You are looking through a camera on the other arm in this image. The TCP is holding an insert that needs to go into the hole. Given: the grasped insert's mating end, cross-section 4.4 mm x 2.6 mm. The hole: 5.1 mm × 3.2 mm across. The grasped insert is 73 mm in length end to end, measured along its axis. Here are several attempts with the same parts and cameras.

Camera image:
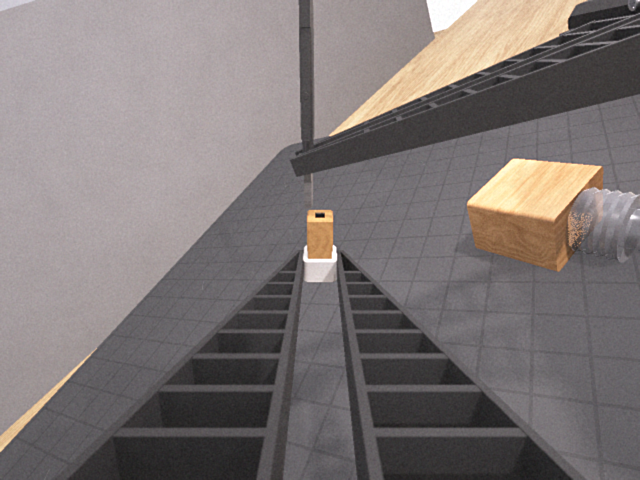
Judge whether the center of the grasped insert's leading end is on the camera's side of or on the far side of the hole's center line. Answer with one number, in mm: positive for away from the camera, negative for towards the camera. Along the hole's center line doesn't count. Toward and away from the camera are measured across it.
4.6

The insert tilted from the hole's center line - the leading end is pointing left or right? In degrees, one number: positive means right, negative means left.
0.0

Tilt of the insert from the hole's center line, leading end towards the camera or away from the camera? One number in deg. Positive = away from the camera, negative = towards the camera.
0.0
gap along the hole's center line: 1.5 mm

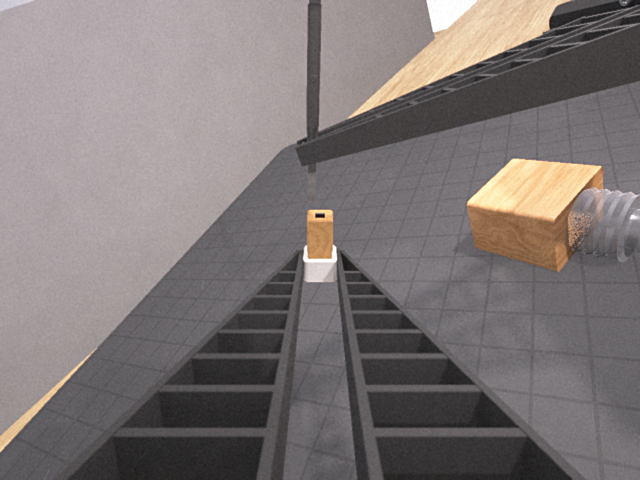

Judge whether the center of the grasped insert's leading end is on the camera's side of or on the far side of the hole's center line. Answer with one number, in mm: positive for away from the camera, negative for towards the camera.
-3.3

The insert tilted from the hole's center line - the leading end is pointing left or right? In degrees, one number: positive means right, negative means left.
-1.5

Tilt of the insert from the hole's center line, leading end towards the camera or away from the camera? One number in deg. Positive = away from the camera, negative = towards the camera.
-1.8
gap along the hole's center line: 6.8 mm

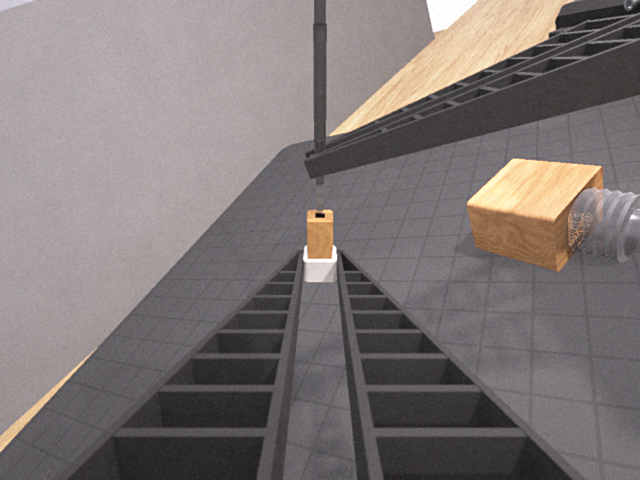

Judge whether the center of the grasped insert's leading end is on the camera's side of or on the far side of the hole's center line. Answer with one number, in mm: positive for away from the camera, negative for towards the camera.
0.0

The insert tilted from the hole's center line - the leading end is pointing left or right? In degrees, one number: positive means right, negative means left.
0.0

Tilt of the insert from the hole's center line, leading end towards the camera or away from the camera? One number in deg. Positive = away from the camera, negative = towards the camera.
0.0
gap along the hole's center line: 2.1 mm

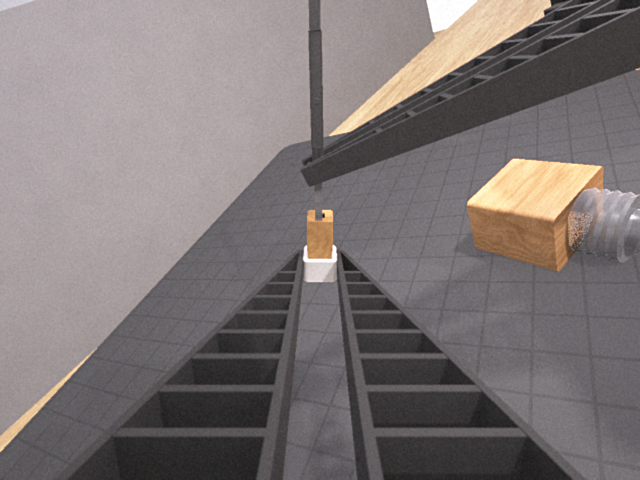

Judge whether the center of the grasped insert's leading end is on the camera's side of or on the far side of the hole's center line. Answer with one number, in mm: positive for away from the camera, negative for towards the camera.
-3.9

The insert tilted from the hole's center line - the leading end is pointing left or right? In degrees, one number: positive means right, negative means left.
1.0

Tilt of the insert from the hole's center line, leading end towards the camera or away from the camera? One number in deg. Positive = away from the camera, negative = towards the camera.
-3.2
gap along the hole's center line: 0.3 mm

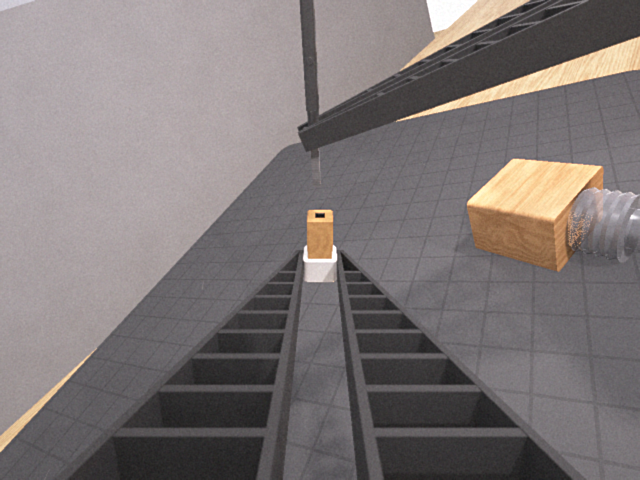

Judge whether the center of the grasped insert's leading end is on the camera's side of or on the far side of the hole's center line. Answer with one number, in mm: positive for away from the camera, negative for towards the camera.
-2.3

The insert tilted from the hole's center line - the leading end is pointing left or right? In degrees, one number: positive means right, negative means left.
2.8

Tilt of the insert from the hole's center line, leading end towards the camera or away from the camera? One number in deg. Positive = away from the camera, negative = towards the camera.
0.0
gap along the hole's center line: 11.6 mm

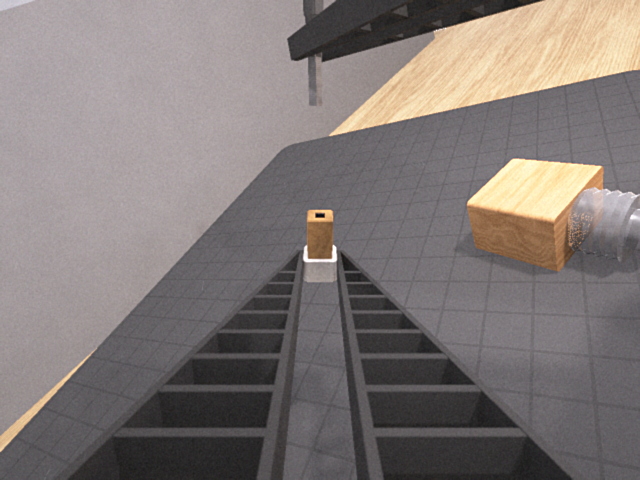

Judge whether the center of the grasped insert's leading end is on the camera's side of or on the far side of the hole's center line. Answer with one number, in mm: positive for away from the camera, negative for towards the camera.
-1.5

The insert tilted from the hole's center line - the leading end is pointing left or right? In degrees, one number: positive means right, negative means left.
1.2

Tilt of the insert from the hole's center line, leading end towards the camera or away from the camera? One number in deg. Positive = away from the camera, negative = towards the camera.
-4.9
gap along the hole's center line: 37.5 mm

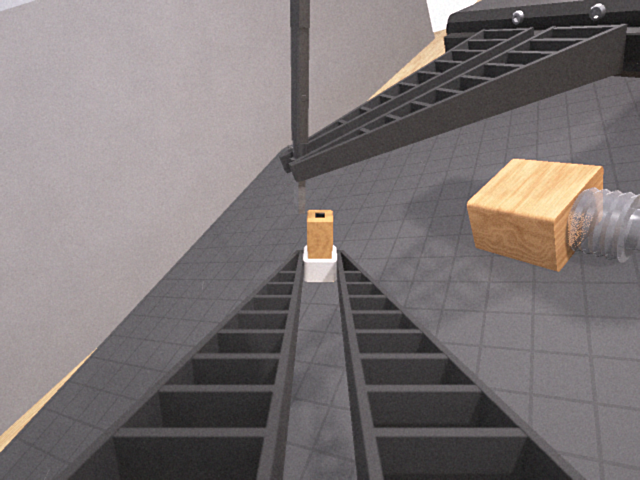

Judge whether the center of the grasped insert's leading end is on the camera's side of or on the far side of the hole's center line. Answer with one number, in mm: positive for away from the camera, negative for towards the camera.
0.6

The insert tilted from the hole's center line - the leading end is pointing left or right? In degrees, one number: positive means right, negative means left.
-1.3

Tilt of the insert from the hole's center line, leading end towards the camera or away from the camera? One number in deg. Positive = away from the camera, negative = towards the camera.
0.1
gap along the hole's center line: 1.2 mm

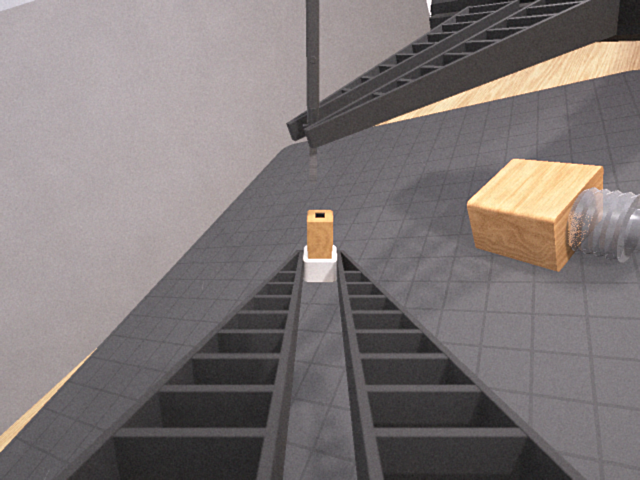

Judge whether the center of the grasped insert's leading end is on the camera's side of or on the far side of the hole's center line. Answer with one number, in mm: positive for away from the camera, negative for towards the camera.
1.2

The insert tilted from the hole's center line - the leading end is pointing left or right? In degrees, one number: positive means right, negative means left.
-0.2

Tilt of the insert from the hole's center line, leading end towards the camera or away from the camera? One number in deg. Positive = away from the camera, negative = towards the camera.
0.3
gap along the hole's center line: 11.9 mm
